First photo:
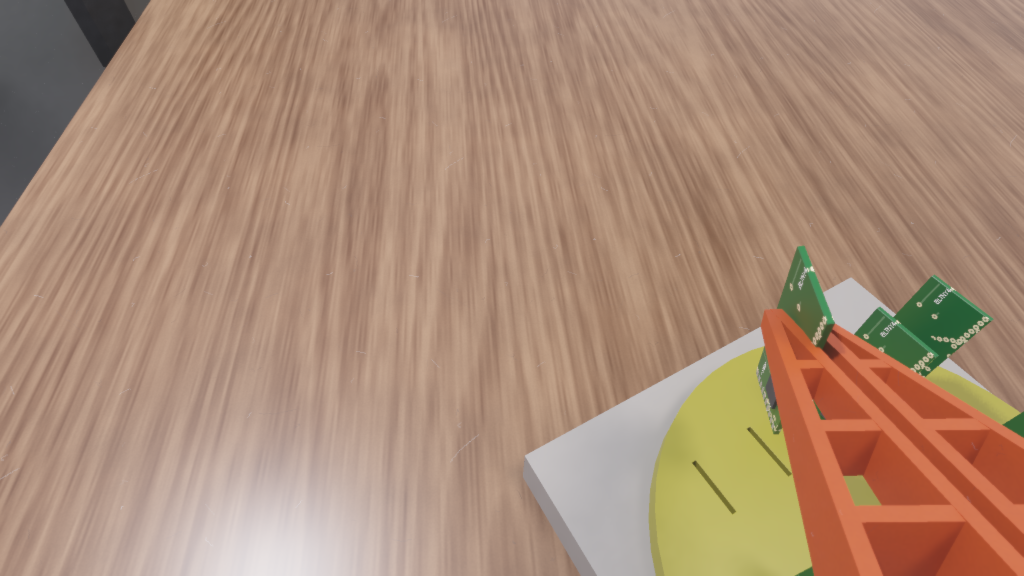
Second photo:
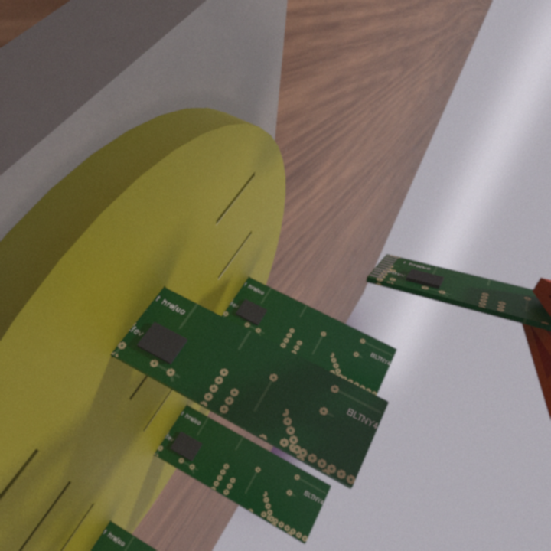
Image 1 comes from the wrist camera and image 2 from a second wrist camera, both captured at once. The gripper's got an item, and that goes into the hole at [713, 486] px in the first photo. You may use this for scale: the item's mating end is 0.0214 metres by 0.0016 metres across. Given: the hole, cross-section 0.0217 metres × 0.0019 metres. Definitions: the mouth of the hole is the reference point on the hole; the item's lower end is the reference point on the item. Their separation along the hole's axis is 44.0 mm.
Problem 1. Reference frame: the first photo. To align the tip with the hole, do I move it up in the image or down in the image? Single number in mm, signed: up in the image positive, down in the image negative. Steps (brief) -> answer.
Tip at [766, 402], hole at [713, 486]
Gap along the axis ≈ 44.0 mm
Pushed straight in, it lands at [723, 456]
Its miss has a component of 31.1 px up in the image
Scale that way ≈ 2.69 px/mm
Offset = 31.1 / 2.69 = 11.6 mm
So: -11.6

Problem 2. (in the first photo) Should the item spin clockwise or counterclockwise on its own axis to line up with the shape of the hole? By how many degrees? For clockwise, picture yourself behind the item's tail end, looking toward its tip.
29° counterclockwise

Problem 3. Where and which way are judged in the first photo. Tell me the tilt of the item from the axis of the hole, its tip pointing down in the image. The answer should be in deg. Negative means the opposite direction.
-4

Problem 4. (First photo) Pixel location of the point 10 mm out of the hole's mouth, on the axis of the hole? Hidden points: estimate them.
[722, 476]

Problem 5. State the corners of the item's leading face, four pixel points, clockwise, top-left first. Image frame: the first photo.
[755, 372], [760, 371], [778, 434], [773, 434]

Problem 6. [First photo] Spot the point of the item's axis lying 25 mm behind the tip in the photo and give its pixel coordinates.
[781, 367]

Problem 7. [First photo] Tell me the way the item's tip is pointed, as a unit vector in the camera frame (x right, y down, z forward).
[0.20, 0.55, 0.81]

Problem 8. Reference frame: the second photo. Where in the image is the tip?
[376, 267]

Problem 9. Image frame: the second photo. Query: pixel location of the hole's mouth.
[236, 197]

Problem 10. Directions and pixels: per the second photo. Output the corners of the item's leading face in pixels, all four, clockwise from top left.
[386, 253], [385, 258], [365, 281], [366, 276]

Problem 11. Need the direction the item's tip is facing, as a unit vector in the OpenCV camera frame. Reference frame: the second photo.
[-0.90, -0.25, 0.36]

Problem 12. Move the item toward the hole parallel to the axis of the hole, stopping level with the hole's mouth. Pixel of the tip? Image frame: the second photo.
[247, 207]
